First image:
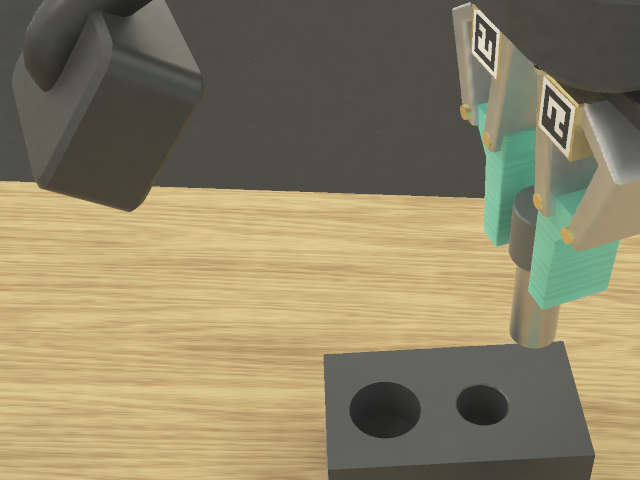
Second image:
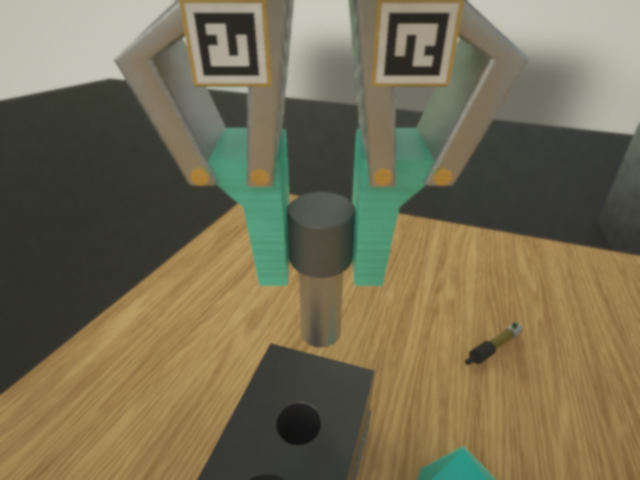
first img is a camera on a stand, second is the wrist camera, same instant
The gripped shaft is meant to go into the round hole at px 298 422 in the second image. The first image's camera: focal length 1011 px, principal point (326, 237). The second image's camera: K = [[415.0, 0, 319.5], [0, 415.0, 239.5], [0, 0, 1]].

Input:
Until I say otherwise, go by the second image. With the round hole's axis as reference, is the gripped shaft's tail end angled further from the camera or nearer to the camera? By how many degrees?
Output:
0.0°
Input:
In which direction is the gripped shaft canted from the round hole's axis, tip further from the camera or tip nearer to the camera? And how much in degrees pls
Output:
0.0°
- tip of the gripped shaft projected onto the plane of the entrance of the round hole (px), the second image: (320, 398)
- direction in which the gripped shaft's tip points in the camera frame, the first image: [0.05, 0.75, 0.67]
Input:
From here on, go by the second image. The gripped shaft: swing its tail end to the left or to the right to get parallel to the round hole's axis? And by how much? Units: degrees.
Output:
0.0°
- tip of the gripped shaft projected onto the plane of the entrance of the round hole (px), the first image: (521, 413)
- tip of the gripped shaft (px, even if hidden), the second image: (320, 335)
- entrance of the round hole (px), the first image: (482, 404)
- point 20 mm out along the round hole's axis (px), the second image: (297, 394)
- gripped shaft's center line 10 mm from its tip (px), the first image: (534, 314)
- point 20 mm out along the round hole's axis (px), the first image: (485, 367)
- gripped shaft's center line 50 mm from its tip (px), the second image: (321, 226)
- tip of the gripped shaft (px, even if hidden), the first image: (531, 335)
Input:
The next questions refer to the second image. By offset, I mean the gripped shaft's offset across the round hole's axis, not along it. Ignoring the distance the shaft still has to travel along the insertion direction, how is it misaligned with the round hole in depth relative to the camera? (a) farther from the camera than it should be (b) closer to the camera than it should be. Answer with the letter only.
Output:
a
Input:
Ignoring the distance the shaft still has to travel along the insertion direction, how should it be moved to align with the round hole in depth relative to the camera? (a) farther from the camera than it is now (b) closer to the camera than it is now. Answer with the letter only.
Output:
b
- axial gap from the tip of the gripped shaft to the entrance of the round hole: 41.2 mm
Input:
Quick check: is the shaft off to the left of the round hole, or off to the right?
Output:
It's off to the right.
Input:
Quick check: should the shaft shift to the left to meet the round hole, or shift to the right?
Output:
It should shift to the left.
